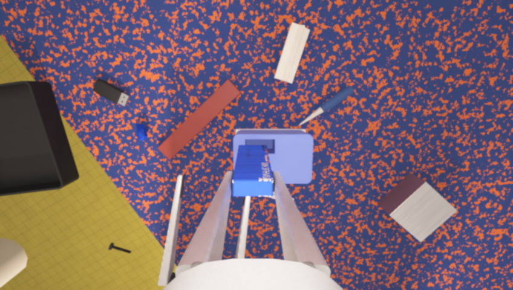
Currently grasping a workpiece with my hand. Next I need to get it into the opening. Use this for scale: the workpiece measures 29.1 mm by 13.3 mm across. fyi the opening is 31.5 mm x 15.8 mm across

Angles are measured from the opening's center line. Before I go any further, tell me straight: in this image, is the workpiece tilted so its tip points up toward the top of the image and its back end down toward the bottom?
Yes
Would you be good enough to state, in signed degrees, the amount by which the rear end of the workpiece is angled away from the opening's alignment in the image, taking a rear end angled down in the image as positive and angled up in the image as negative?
+7°
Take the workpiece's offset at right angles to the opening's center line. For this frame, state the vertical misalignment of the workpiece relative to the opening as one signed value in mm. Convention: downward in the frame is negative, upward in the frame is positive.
-4.3 mm
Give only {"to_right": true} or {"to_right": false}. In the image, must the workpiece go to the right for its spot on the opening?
{"to_right": true}
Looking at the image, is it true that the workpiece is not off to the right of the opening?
Yes
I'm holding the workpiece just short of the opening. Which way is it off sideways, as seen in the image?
Left.
